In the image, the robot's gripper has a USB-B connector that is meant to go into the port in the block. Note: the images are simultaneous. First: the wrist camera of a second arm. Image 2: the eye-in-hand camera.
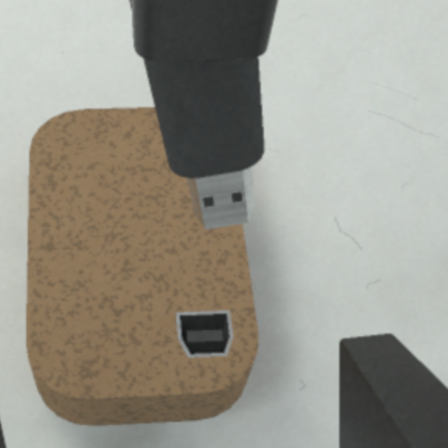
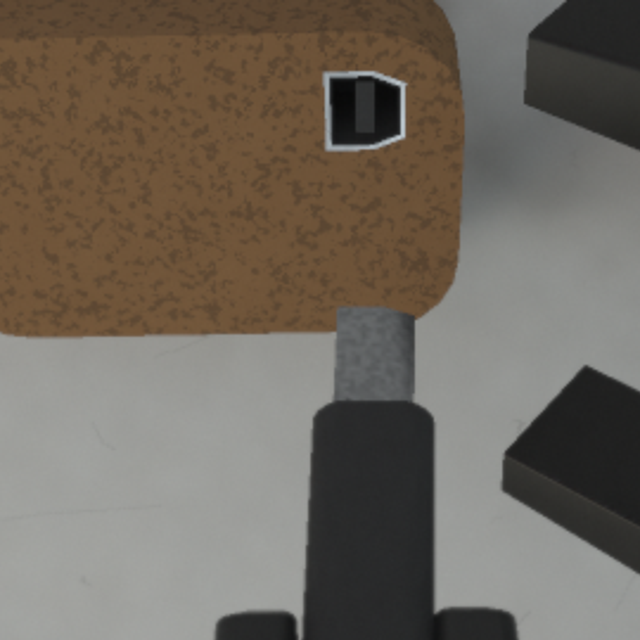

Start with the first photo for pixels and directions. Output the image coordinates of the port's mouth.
(205, 333)
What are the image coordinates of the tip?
(224, 205)
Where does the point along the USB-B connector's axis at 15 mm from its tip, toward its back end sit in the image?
(211, 123)
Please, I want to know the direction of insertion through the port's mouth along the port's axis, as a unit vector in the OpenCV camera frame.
[-0.03, 0.45, 0.89]
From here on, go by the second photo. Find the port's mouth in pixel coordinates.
(365, 111)
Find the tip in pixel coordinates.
(376, 332)
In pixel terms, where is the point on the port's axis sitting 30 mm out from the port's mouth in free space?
(369, 272)
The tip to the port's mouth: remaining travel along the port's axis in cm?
3.8 cm
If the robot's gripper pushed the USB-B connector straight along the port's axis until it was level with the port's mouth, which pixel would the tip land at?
(370, 118)
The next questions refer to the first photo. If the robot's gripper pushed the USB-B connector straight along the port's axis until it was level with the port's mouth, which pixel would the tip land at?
(200, 336)
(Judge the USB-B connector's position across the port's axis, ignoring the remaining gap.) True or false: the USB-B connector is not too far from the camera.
True
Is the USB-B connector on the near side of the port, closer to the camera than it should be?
Yes
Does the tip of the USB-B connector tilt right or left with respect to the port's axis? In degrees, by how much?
11.7° right
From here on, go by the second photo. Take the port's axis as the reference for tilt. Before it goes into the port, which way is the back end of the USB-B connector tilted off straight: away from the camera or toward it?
The back end is tilted 11.5° away from the camera.
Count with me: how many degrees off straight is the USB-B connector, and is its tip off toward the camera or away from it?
11.5 degrees, toward the camera.
